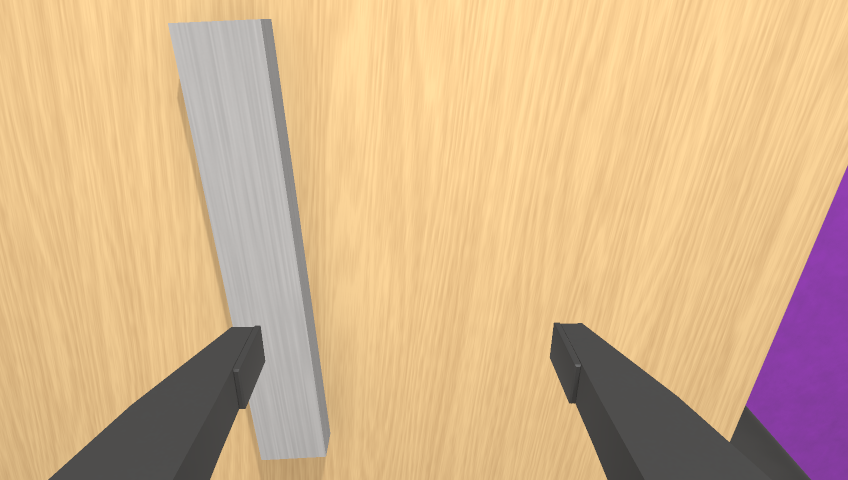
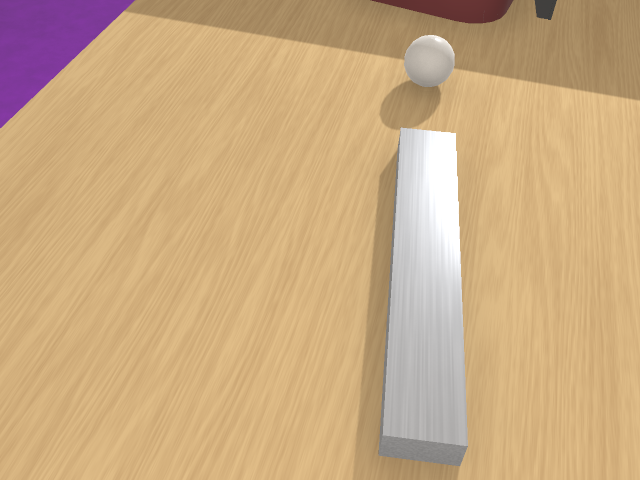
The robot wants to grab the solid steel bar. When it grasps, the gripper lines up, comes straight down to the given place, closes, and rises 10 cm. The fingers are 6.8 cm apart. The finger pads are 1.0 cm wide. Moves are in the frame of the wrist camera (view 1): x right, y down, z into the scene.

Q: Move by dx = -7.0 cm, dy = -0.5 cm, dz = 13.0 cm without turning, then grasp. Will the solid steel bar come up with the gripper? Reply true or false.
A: true

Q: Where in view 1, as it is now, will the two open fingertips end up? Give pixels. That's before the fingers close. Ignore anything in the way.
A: (202, 278) and (343, 277)

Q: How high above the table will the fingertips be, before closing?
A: 1.3 cm

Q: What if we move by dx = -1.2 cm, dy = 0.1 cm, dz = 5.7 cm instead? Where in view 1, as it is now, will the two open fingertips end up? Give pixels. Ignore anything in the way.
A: (278, 311) and (475, 309)

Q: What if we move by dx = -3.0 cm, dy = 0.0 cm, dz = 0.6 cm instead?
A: (149, 338) and (425, 335)

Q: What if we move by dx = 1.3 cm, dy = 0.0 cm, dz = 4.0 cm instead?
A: (344, 317) and (560, 315)

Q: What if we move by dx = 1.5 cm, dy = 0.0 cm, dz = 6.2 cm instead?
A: (359, 308) and (550, 306)
